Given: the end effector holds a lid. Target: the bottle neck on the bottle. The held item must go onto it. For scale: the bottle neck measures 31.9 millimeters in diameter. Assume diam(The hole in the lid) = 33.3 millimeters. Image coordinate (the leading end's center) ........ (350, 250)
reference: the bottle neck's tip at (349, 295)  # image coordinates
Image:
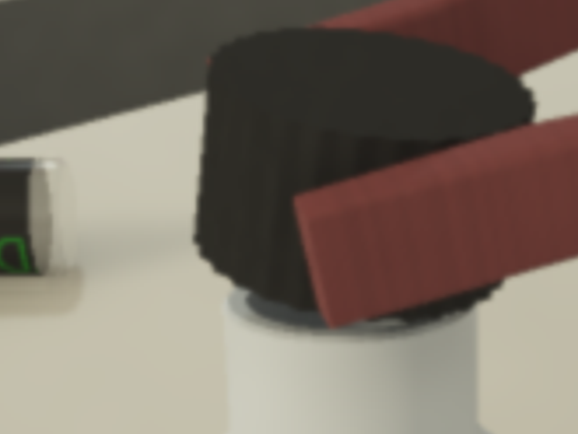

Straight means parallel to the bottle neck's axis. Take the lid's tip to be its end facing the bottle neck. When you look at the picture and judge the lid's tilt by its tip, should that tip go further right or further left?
The tip should go further right.
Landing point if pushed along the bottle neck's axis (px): (352, 303)
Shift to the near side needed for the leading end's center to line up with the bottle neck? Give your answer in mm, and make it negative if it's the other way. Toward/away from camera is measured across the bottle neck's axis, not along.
-3
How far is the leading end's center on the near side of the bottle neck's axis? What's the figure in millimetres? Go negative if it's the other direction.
3
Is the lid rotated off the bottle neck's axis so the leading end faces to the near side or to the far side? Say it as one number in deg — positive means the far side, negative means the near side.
7
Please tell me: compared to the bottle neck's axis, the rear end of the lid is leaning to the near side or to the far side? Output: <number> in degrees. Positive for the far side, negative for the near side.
-7
